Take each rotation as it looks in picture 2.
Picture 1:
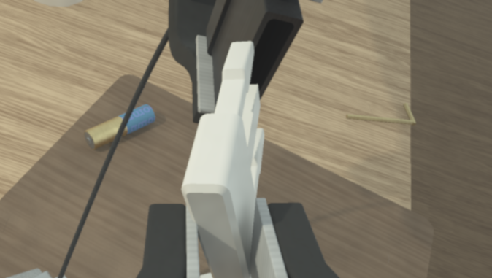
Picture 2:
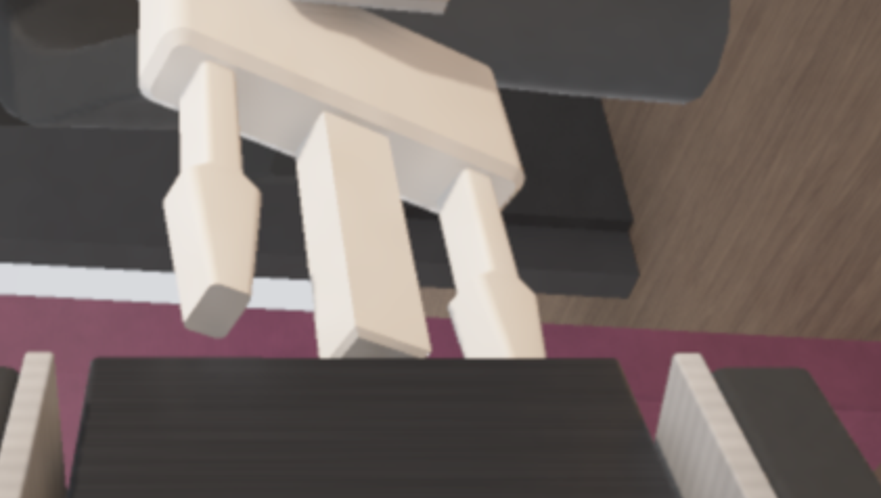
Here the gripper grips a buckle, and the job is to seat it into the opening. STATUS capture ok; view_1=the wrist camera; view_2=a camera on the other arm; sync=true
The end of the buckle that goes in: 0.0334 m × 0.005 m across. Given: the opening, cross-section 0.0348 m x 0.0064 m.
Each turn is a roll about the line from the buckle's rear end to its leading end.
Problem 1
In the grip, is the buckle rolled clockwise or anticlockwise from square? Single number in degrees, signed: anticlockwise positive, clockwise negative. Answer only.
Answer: -13
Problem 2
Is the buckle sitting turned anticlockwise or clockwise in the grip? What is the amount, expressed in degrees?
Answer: 13 deg clockwise
